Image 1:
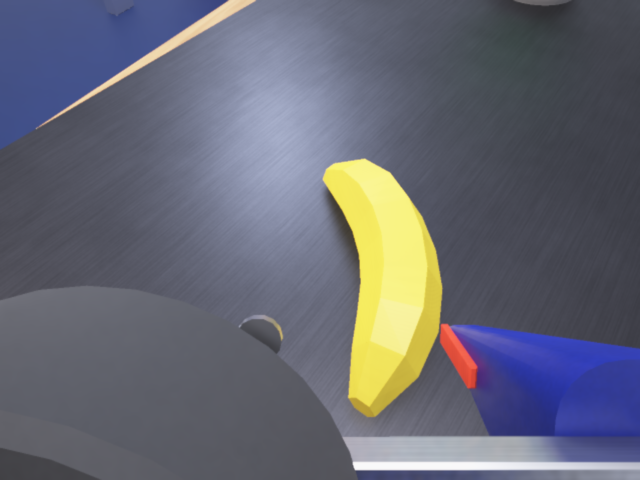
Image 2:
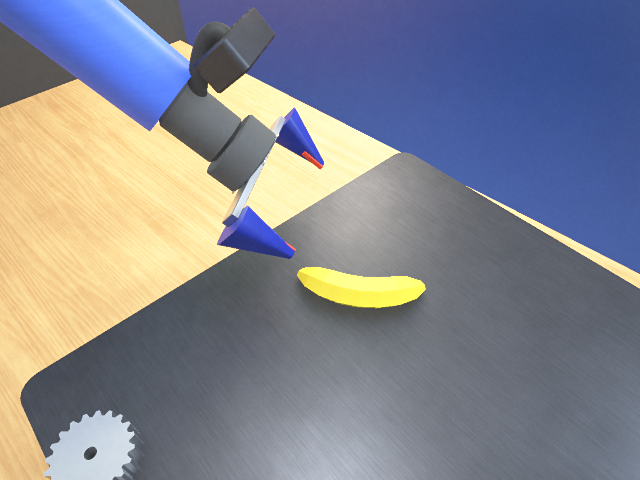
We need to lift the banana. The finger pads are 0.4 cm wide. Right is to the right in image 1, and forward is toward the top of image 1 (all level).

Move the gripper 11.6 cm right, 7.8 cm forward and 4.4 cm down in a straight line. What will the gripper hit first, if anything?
The banana
